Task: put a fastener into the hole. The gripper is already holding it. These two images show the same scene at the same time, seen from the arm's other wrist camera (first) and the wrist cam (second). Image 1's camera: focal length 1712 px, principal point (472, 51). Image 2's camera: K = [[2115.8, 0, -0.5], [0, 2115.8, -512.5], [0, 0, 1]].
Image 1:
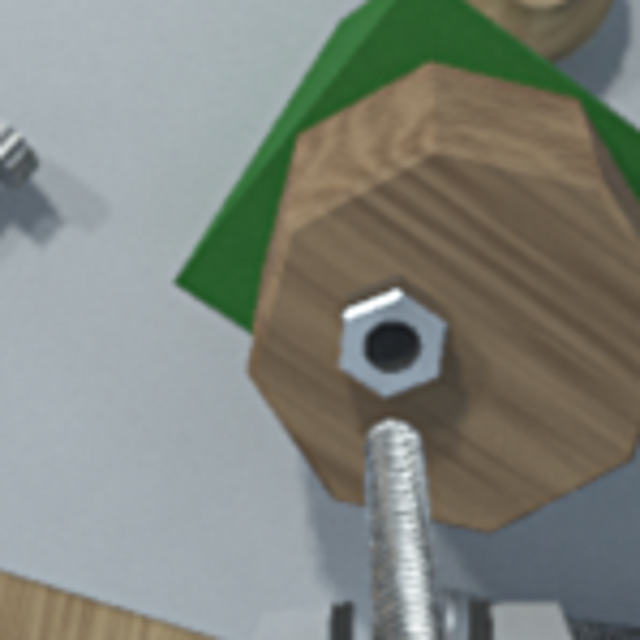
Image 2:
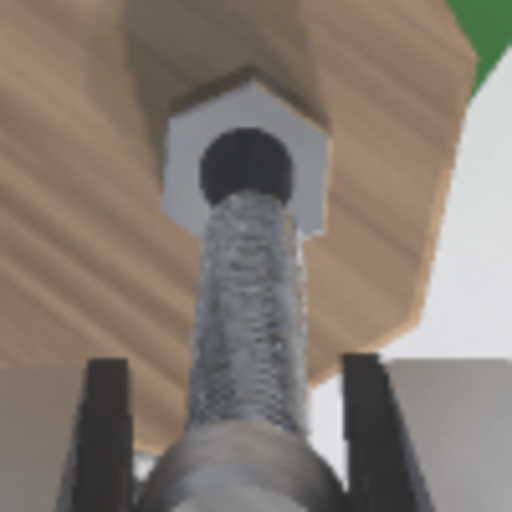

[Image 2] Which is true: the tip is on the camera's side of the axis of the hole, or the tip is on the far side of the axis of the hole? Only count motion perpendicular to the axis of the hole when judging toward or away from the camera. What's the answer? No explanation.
Camera's side
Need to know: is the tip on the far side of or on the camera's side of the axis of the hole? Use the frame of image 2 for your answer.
Camera's side
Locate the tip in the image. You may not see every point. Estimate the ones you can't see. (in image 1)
(393, 446)
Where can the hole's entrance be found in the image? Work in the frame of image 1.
(392, 346)
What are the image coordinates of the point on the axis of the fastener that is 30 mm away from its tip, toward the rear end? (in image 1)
(403, 579)
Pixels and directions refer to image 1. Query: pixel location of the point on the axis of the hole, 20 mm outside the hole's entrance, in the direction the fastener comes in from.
(392, 414)
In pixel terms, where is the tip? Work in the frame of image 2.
(252, 239)
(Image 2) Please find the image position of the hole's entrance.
(247, 175)
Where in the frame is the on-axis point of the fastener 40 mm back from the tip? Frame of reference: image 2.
(247, 457)
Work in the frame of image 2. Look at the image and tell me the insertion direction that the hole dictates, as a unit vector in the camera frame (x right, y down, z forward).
[0.09, 0.03, 1.00]
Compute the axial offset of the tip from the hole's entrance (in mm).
24.5 mm
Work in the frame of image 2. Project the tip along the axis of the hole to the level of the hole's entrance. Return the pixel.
(244, 151)
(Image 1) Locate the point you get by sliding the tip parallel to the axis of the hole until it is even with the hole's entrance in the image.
(393, 360)
